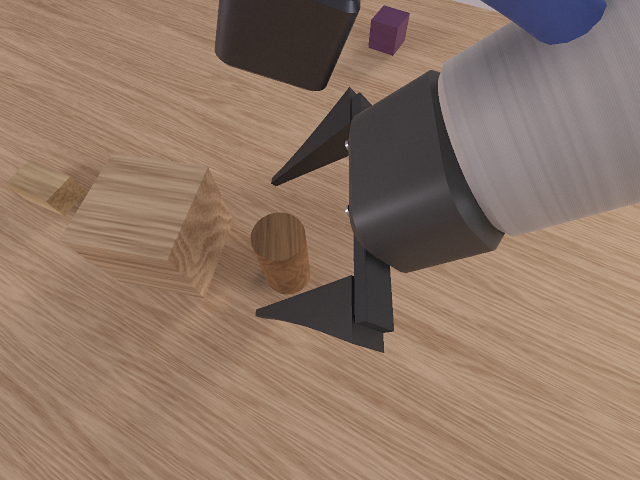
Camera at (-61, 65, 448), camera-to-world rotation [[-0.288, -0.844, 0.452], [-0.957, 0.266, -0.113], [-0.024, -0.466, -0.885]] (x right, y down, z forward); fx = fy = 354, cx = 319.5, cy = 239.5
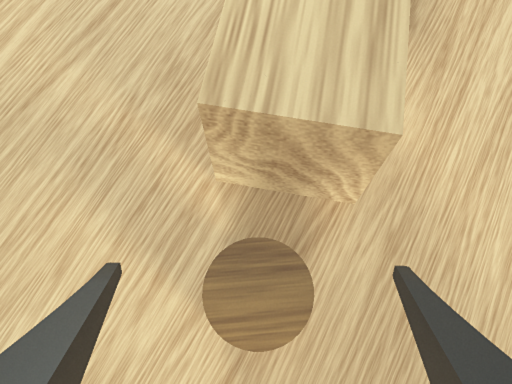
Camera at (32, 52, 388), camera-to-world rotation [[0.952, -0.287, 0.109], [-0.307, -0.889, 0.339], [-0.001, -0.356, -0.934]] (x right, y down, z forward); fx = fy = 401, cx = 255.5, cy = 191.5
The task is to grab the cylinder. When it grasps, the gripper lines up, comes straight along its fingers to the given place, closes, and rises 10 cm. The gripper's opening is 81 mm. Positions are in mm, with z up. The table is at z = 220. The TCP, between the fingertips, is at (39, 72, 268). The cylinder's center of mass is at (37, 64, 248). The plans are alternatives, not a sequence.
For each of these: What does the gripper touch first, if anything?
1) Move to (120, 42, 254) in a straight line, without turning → The cylinder
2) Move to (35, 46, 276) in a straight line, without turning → Nothing
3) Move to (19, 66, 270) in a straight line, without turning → Nothing
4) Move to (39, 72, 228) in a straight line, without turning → Nothing
